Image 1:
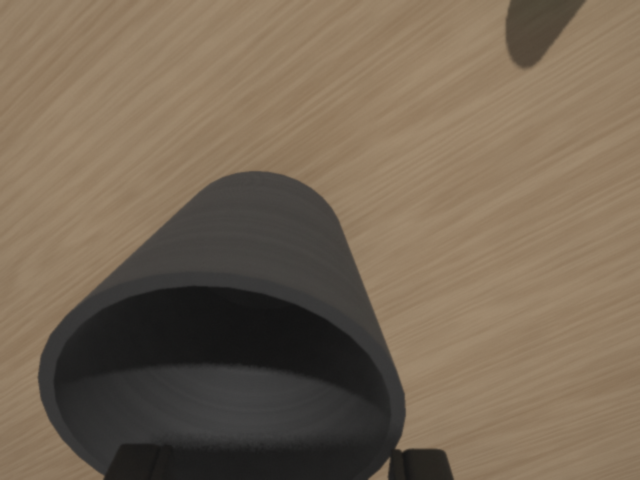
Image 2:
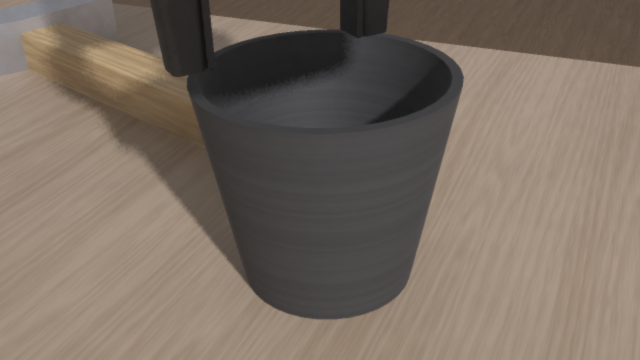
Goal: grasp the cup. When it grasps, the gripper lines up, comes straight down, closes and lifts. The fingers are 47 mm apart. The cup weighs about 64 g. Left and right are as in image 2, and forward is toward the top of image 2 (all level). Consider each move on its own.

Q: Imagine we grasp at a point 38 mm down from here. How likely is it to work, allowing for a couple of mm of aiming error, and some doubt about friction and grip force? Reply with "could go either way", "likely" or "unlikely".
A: unlikely

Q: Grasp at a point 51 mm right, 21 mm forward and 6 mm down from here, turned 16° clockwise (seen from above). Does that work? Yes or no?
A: No

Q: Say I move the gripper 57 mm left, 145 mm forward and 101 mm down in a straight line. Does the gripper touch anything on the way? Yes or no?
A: Yes
